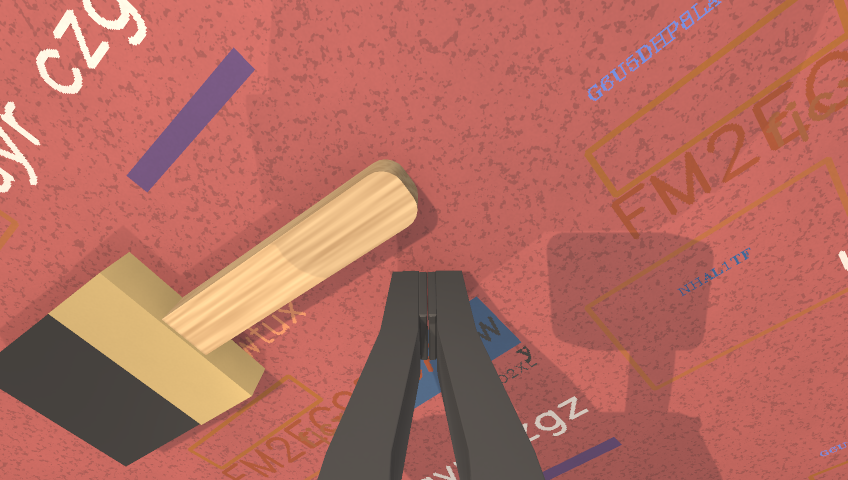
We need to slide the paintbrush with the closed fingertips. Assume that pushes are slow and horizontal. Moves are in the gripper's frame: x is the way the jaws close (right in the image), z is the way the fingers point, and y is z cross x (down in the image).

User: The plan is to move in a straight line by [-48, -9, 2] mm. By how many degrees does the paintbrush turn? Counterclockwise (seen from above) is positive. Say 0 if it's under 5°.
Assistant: 15
